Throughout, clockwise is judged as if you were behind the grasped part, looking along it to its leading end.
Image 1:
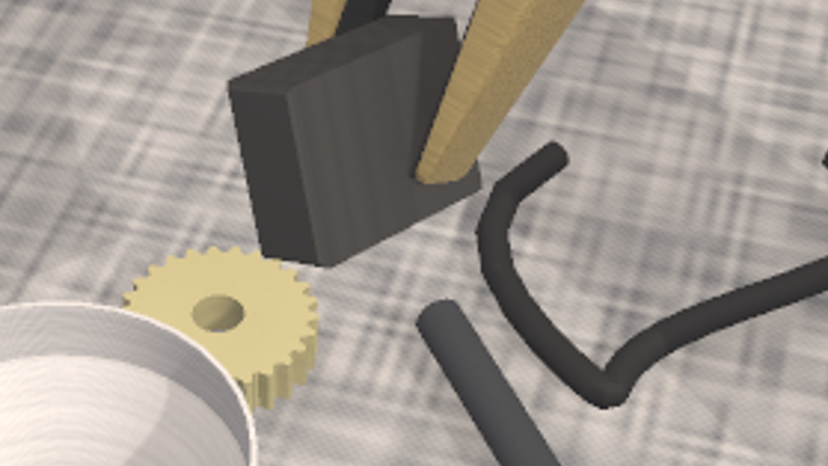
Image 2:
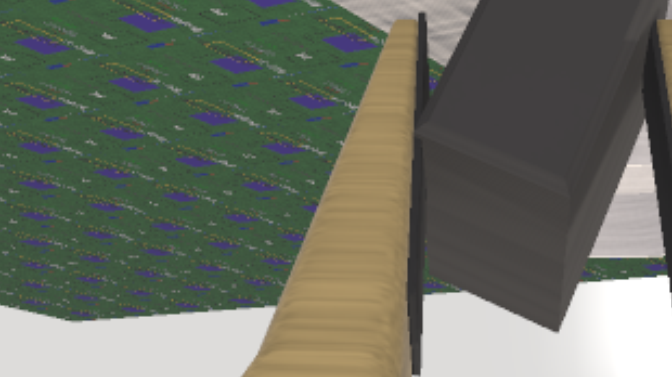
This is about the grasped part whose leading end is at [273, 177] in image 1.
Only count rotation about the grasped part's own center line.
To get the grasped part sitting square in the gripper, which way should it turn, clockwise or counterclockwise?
counterclockwise
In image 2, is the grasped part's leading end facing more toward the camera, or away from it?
away
